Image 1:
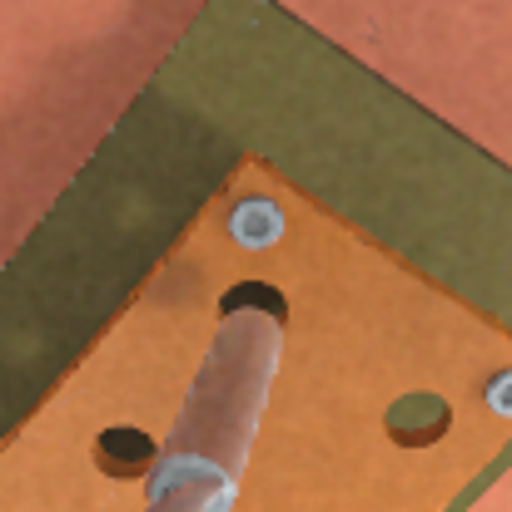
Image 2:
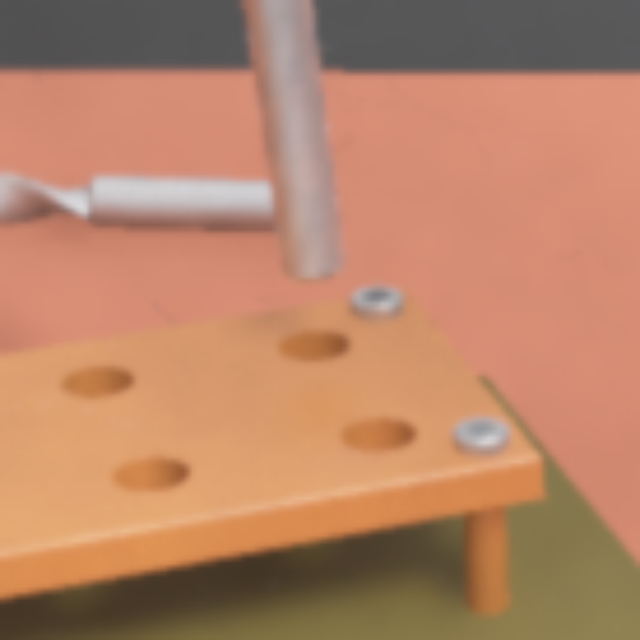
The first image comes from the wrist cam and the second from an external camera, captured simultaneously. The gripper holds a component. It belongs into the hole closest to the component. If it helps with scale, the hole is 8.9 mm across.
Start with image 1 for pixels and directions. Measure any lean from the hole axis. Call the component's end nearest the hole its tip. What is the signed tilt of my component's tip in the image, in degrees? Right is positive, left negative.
7°

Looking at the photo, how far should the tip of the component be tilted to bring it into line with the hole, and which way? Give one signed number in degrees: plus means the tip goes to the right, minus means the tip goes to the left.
-7°
